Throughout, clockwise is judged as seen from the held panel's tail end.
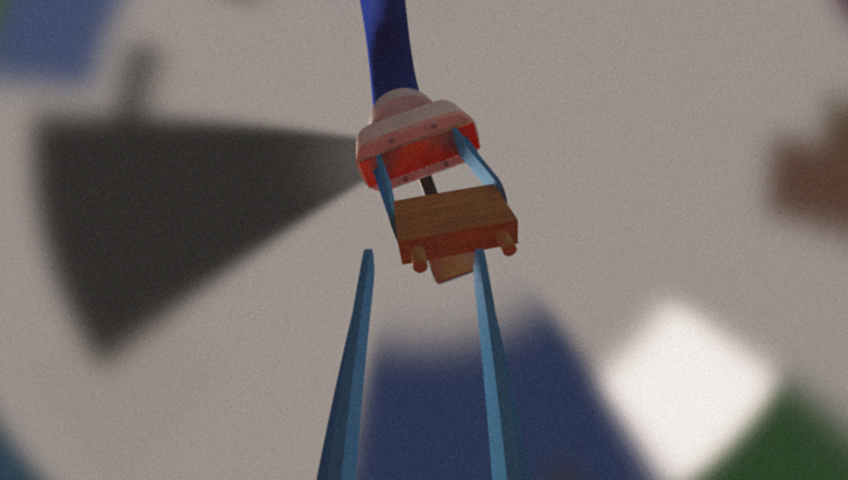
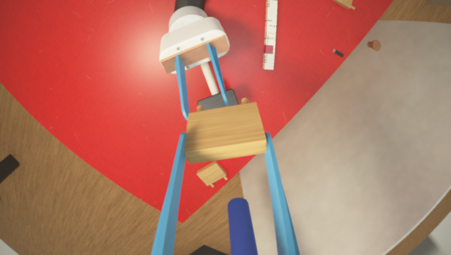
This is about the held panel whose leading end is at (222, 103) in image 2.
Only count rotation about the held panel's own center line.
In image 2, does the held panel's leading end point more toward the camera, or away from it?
away

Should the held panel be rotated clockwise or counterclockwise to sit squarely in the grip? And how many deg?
clockwise, 9.5 degrees

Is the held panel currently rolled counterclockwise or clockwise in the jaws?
counterclockwise
